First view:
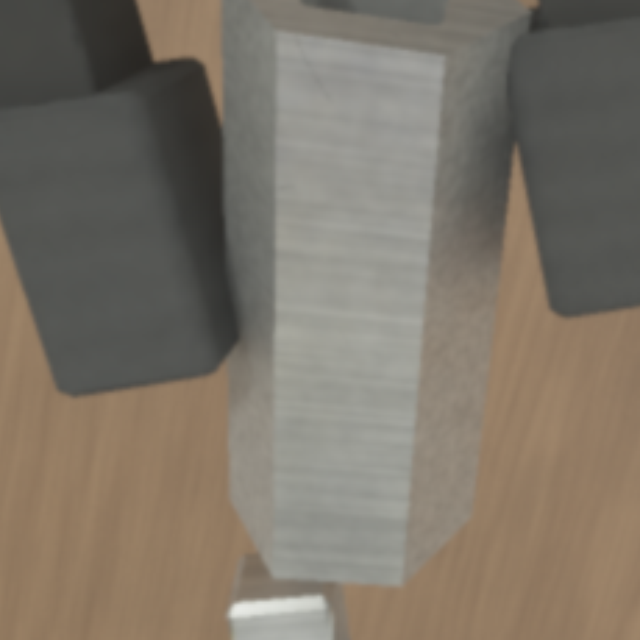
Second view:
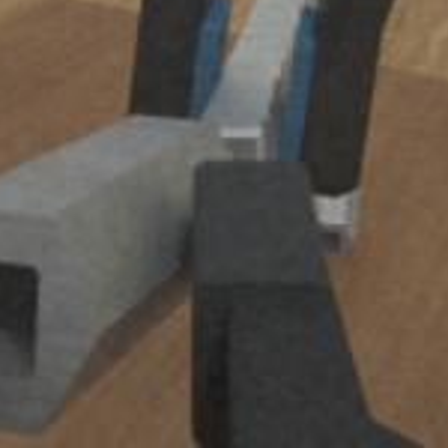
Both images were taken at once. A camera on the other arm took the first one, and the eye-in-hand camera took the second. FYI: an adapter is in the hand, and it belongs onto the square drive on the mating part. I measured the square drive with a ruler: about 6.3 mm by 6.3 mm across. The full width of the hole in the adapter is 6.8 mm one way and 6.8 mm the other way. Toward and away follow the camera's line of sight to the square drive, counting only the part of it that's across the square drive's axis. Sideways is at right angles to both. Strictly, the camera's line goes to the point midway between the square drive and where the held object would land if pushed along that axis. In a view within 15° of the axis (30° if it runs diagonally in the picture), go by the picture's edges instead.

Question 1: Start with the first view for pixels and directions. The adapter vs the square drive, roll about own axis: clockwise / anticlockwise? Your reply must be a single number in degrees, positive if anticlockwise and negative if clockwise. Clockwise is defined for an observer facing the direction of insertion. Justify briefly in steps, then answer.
Across its leading end, its midline runs from (237, 502) to (464, 520)
Matched to the square drive, that would run from (236, 508) to (464, 514)
So it's rolled about 4° clockwise
Final answer: -4
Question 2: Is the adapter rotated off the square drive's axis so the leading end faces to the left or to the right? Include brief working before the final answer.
Leading end at (352, 511)
30 mm back along its center line: (373, 96)
If it were straight, that would be at (295, 58)
The difference has a component of 67.4 px to the right
At about 19.52 px/mm, that's 67.4 / 19.52 = 3.5 mm
Its back end leans asin(3.5 / 30) = 7° that way, so its leading end points to the left
Final answer: Left
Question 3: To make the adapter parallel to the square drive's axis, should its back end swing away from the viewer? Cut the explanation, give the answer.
Yes
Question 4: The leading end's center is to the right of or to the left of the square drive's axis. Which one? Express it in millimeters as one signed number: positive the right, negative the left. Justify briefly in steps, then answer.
Leading end at (352, 511), square drive at (283, 574)
Gap along the axis ≈ 3.7 mm
Pushed straight on, it lands at (358, 557)
Its miss has a component of 76.9 px to the right
Scale that way ≈ 16.31 px/mm
Offset = 76.9 / 16.31 = 4.7 mm
Final answer: 4.7
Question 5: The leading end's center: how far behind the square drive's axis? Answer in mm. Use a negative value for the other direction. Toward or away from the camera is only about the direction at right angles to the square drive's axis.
0.4
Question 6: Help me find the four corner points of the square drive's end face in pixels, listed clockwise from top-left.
(245, 553), (329, 546), (322, 596), (233, 604)
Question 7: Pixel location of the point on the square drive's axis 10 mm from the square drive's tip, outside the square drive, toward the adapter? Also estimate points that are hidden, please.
(262, 442)
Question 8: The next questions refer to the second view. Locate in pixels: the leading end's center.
(172, 194)
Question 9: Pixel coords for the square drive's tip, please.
(229, 166)
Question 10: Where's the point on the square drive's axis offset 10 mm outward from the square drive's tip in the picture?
(213, 209)
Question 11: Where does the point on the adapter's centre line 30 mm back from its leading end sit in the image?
(28, 289)
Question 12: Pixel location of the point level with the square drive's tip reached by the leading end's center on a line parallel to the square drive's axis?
(179, 179)
